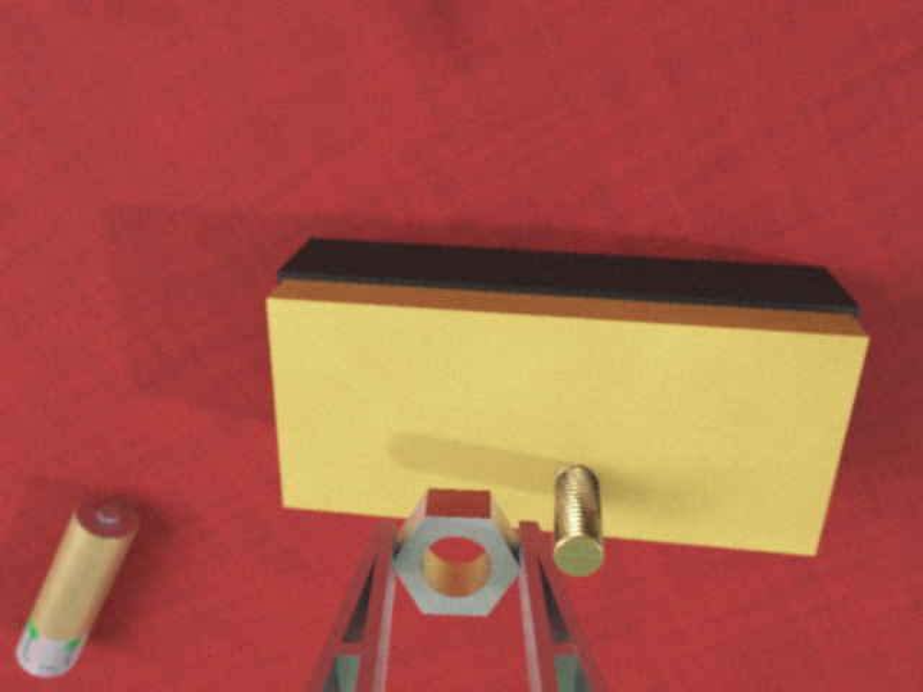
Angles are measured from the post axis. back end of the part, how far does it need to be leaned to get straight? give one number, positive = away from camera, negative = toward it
+5.8°
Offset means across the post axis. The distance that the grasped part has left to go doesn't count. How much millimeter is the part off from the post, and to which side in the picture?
20.6 mm to the left
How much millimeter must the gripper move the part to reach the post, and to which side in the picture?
20.6 mm to the right
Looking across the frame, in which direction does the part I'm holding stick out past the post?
To the left.
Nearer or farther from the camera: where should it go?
farther
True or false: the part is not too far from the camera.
True
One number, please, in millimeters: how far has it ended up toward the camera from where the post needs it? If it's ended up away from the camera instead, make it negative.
+24.4 mm
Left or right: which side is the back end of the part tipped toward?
Right
